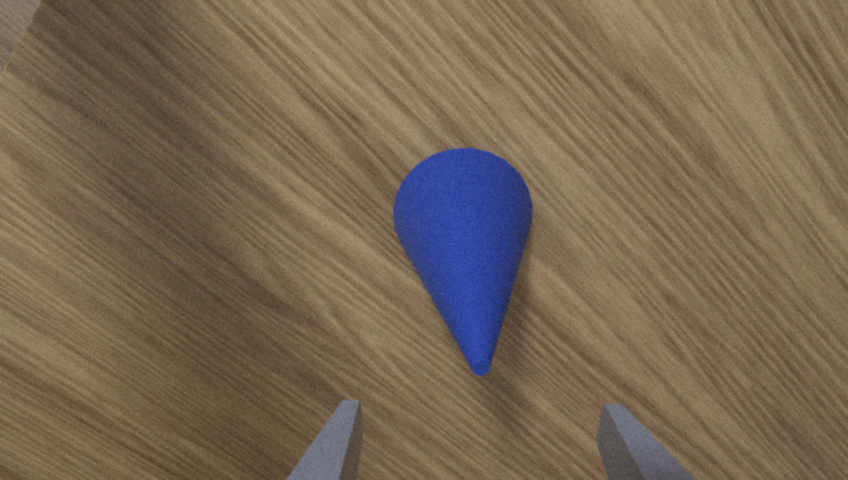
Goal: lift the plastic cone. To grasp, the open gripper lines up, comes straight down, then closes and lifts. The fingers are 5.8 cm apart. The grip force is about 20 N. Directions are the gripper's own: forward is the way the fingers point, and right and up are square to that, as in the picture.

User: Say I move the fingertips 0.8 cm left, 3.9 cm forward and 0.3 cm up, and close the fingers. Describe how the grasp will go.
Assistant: It's held firmly, and lifts cleanly.

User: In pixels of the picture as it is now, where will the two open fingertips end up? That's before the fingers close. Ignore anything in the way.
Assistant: (355, 318) and (536, 319)

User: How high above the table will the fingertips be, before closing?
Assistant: 8.8 cm
